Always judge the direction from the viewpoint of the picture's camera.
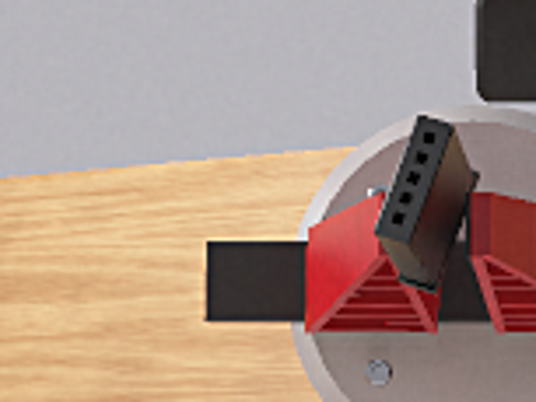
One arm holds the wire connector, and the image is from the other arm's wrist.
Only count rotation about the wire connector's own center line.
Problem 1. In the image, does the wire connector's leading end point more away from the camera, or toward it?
Toward

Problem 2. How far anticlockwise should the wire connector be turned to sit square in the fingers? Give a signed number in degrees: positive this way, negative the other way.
19
